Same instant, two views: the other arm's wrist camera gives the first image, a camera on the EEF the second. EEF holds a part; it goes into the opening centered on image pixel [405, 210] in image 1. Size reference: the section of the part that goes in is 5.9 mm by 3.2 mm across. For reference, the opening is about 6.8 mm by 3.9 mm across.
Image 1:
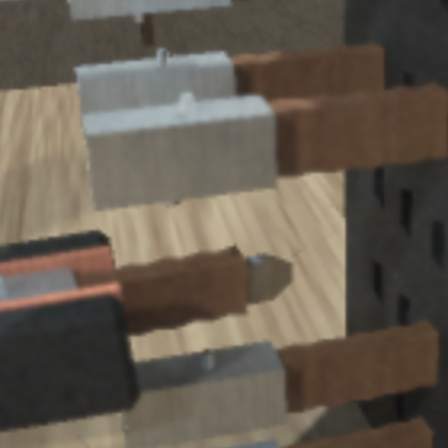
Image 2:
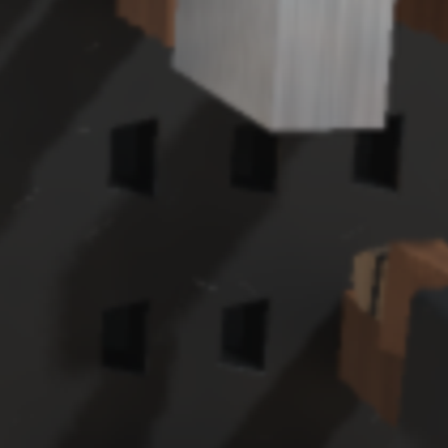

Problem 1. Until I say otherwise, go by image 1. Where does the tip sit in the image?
(291, 269)

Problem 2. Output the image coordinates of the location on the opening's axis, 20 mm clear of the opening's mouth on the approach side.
(260, 232)

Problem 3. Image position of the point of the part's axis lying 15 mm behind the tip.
(178, 291)

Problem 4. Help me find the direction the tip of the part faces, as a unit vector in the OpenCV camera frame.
[0.92, -0.14, 0.37]

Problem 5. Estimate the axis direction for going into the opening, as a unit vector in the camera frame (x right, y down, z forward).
[0.96, -0.12, 0.27]

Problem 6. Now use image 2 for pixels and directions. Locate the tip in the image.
(361, 267)

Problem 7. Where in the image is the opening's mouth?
(256, 156)

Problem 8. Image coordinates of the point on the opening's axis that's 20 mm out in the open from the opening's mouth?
(348, 221)

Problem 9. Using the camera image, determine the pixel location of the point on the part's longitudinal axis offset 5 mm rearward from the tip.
(396, 287)

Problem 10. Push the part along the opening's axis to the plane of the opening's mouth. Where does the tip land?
(283, 208)

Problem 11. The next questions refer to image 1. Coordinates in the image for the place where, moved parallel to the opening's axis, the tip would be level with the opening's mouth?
(412, 250)

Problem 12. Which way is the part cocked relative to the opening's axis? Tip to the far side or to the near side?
far side

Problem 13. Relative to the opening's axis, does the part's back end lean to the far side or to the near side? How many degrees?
6° to the near side

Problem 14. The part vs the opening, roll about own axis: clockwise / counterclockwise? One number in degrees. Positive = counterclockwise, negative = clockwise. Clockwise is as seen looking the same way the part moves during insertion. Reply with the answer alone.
-3

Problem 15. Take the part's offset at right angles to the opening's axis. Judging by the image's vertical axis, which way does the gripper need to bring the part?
Up
